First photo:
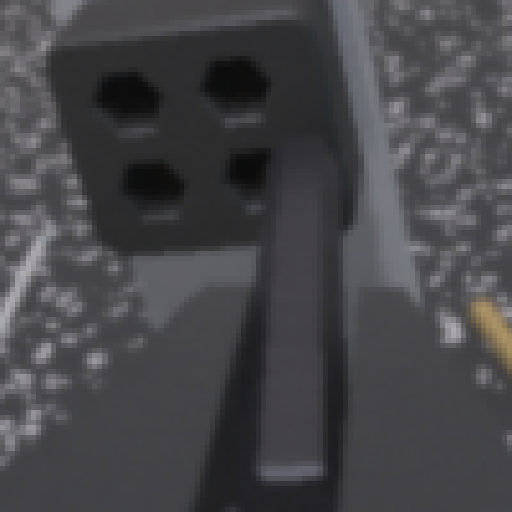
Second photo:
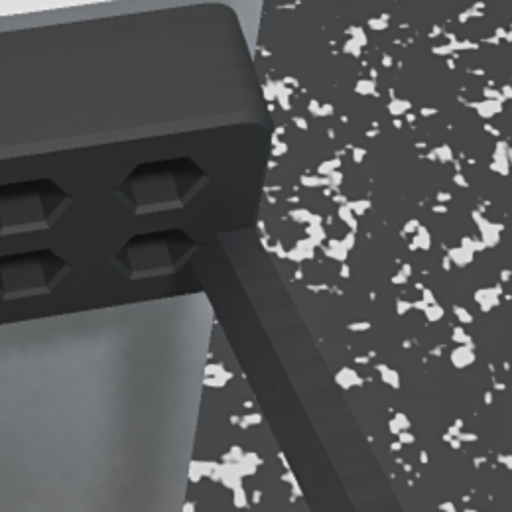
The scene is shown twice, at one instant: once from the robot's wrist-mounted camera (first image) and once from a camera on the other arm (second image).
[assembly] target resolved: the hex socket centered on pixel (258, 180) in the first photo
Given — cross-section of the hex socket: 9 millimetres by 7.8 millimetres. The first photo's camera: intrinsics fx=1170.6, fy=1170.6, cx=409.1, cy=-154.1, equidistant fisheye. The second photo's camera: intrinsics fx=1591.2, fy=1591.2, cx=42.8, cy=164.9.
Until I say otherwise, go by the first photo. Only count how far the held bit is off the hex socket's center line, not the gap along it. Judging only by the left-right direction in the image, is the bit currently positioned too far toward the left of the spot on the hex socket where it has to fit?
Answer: No
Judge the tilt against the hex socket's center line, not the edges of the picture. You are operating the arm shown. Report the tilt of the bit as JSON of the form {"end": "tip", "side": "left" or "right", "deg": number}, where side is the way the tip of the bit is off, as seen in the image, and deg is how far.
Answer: {"end": "tip", "side": "left", "deg": 4}
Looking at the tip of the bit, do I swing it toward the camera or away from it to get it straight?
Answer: Toward
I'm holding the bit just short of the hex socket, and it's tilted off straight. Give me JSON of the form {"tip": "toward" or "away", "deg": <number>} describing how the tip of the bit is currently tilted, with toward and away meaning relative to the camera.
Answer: {"tip": "away", "deg": 9}
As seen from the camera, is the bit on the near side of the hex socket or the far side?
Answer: near
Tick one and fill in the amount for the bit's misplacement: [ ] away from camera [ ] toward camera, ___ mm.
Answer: Toward camera, 5.7 mm
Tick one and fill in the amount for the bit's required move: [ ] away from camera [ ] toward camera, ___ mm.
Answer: Away from camera, 5.7 mm
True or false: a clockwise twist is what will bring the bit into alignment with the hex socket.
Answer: False
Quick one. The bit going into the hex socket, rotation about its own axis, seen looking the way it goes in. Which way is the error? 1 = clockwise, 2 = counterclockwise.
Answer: 1
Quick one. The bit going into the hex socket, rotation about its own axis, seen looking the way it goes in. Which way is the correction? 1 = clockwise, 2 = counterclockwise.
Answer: 2
